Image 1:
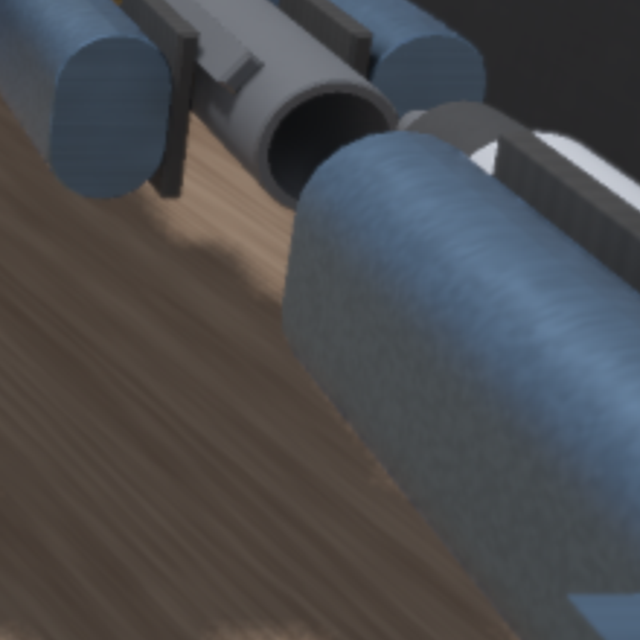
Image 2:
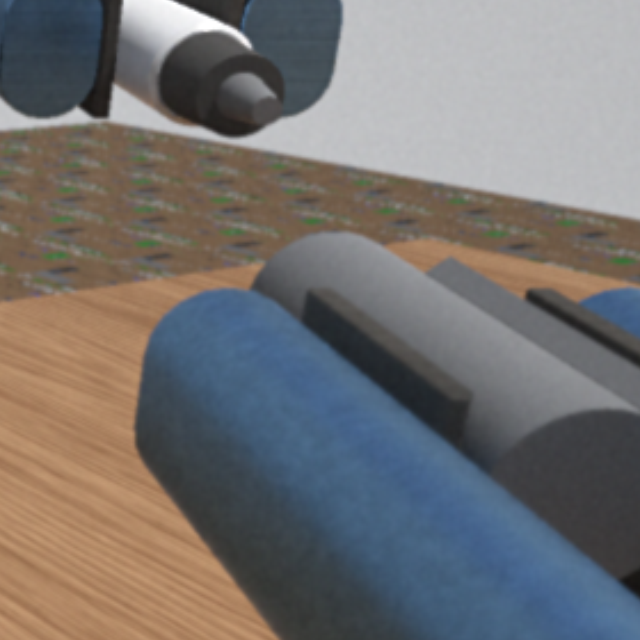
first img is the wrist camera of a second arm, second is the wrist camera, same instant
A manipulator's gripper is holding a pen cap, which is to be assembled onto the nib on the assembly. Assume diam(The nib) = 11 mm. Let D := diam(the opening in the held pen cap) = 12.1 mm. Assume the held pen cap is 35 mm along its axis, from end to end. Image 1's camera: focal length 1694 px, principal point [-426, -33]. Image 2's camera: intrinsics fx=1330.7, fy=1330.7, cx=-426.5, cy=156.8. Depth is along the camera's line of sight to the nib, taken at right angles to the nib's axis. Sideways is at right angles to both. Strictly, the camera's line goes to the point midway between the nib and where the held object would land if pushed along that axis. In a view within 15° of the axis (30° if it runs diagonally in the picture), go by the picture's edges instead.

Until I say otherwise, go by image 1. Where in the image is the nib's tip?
[416, 128]
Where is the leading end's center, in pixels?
[329, 149]
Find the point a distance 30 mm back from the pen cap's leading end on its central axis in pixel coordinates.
[217, 43]
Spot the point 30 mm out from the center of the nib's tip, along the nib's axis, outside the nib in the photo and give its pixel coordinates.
[272, 10]
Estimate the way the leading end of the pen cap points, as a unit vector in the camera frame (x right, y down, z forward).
[0.01, 0.30, -0.95]
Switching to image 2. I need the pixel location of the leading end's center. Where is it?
[321, 302]
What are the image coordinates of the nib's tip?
[267, 111]
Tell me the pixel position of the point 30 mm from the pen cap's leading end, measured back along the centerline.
[537, 467]
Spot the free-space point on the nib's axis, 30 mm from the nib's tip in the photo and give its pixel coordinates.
[434, 202]
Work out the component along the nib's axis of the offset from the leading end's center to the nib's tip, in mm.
24 mm
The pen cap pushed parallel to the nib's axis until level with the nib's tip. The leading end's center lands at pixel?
[209, 216]
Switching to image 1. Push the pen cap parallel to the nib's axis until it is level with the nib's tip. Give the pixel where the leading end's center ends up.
[450, 262]
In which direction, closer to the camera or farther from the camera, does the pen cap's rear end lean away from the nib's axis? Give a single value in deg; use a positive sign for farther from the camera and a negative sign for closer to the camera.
0
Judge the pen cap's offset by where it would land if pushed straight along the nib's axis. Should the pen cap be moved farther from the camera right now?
No
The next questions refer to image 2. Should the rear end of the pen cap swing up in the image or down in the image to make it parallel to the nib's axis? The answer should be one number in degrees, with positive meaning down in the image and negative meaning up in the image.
0
